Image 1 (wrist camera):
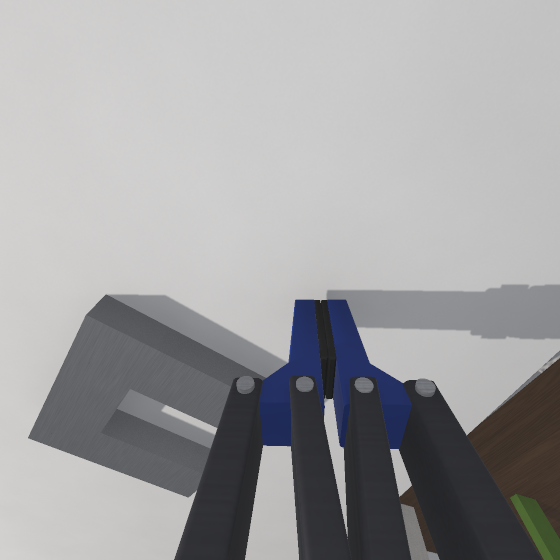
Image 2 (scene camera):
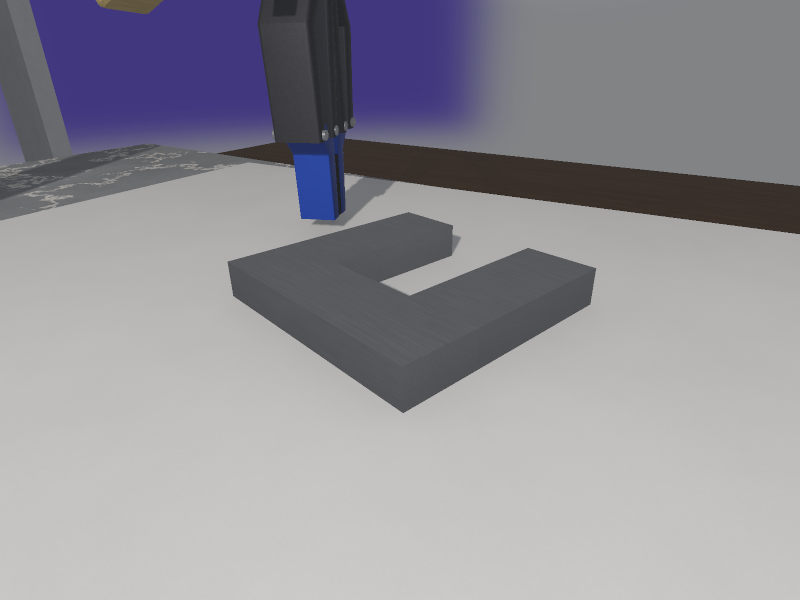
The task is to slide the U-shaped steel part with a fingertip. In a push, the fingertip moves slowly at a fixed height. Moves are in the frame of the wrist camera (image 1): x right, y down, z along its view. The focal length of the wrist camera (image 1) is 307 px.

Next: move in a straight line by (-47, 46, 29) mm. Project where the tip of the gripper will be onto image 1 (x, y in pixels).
(216, 406)

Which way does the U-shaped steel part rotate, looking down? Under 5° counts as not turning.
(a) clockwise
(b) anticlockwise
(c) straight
a
